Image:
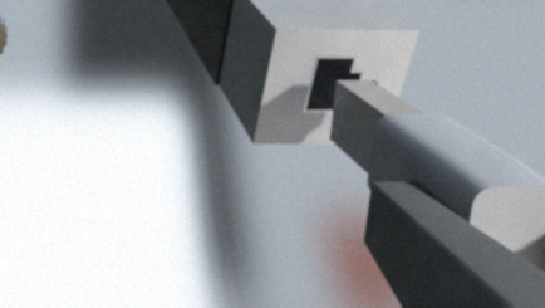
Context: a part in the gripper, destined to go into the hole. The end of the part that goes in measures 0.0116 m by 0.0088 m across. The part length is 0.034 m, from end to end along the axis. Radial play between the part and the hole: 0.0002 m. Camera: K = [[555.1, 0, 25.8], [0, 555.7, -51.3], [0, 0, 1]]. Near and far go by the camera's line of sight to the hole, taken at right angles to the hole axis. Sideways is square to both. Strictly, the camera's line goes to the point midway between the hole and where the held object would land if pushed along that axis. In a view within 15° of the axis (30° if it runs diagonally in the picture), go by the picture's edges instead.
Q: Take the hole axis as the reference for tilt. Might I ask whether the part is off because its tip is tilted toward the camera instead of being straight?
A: No

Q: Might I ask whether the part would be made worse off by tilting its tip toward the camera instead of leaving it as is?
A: No

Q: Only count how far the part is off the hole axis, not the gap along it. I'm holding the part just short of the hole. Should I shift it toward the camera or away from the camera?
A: I should shift it toward the camera.

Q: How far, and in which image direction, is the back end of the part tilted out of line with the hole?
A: 8° to the right

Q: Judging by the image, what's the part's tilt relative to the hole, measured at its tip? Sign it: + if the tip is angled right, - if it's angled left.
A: -8°

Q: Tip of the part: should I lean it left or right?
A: Right.
